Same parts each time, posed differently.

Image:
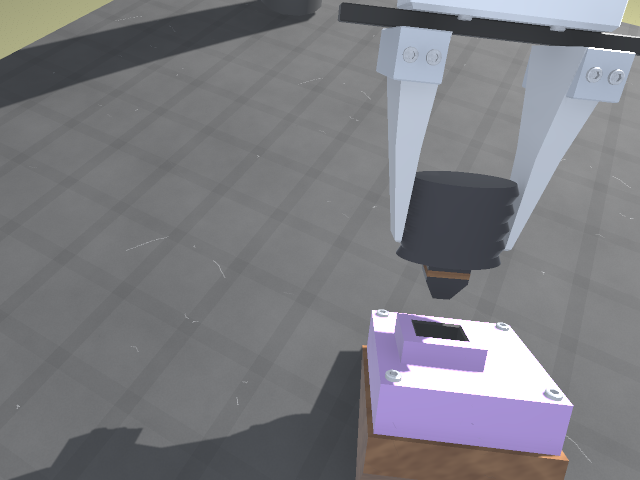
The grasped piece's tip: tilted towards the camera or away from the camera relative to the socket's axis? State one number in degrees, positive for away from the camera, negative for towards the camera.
11.0
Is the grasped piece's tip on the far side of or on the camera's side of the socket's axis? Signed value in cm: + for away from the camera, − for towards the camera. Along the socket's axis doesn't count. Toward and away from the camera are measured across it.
1.1
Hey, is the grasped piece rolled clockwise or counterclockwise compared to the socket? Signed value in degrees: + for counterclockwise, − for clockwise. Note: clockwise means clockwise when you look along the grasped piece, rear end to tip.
1.6
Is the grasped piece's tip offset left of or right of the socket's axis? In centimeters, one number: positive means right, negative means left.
-0.2
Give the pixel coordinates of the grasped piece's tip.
(439, 296)
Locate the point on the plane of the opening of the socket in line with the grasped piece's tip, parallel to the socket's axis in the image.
(435, 320)
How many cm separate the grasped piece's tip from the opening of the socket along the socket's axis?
1.2 cm

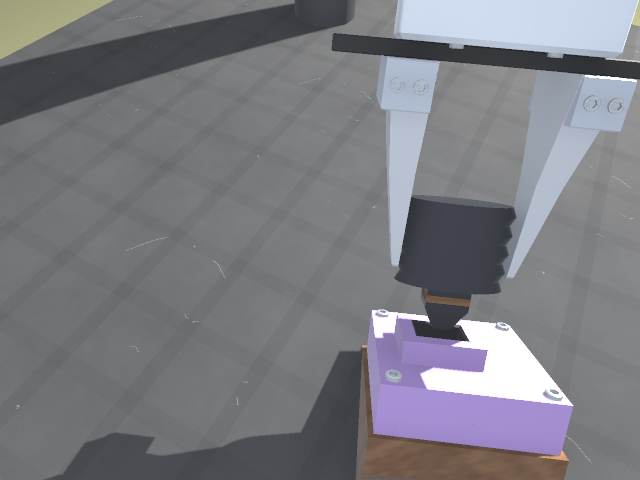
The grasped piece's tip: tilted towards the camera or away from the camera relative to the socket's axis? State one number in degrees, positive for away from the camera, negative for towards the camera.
0.0
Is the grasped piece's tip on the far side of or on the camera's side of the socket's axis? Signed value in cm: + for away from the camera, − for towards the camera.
0.0
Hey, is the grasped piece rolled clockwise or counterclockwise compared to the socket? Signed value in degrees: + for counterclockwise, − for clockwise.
0.0
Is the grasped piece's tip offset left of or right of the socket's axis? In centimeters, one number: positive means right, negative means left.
0.0
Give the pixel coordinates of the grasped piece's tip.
(439, 326)
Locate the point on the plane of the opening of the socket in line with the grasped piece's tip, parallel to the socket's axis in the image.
(439, 330)
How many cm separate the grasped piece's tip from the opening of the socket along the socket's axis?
0.2 cm
